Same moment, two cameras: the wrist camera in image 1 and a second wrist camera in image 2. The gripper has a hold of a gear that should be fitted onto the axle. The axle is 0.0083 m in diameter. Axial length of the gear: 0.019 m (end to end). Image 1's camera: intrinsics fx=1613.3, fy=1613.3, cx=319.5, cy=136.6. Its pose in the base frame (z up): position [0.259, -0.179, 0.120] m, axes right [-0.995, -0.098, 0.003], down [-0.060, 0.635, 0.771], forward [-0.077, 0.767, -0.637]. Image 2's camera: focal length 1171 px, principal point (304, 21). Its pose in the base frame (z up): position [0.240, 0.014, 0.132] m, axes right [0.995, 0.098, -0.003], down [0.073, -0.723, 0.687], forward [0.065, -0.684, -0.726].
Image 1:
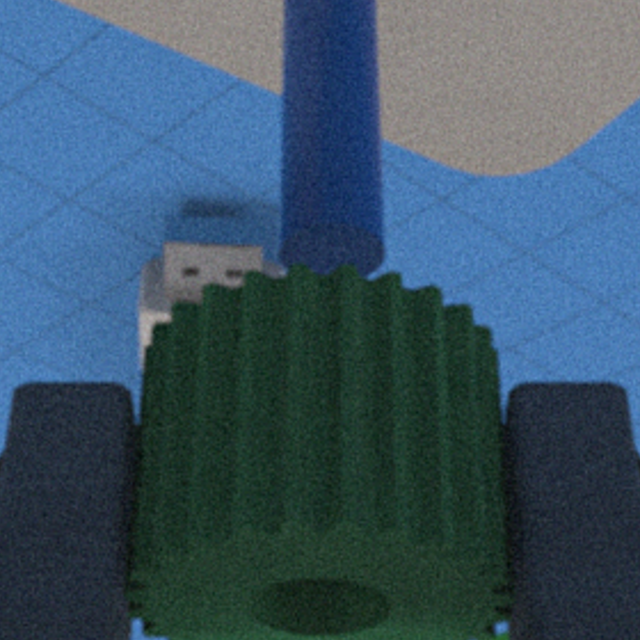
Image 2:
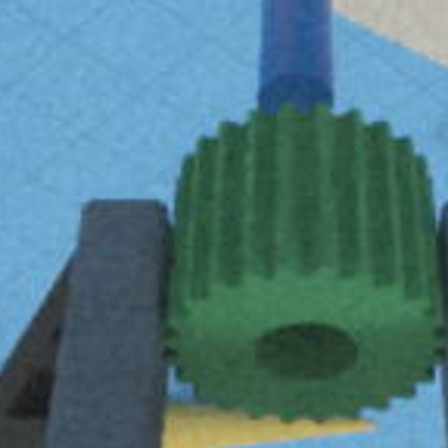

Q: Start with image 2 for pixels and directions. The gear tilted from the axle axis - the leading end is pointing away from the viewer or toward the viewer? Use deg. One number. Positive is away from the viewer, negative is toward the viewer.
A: 1
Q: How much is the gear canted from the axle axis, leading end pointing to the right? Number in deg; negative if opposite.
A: -1
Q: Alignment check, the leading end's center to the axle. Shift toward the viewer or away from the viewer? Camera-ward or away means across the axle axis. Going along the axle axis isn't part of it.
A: Toward
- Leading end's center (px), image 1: (321, 362)
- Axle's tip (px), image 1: (332, 254)
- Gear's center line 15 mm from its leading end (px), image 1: (319, 556)
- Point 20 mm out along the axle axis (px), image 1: (334, 488)
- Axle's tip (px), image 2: (295, 100)
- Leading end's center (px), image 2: (304, 189)
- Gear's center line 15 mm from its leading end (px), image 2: (305, 318)
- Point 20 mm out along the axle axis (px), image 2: (294, 257)
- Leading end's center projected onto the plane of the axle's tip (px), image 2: (304, 110)
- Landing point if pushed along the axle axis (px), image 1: (320, 242)
